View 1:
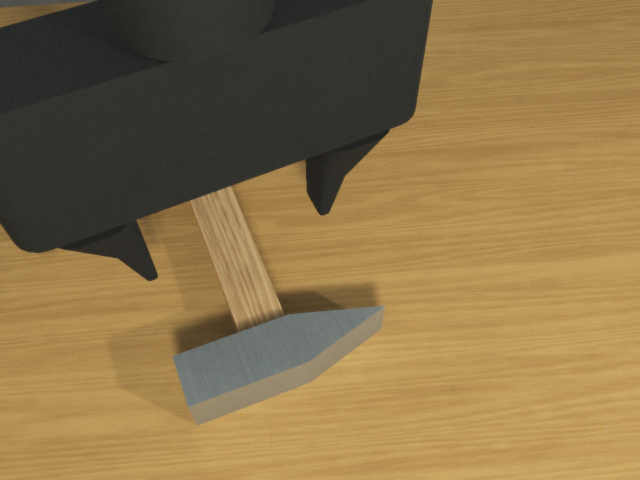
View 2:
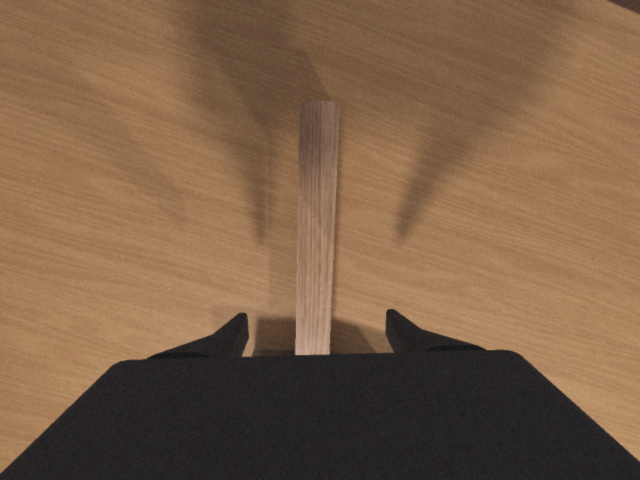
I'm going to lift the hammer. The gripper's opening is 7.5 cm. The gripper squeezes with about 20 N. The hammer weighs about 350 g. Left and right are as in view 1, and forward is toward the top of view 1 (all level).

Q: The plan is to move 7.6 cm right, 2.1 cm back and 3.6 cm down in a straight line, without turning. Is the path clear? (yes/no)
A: no
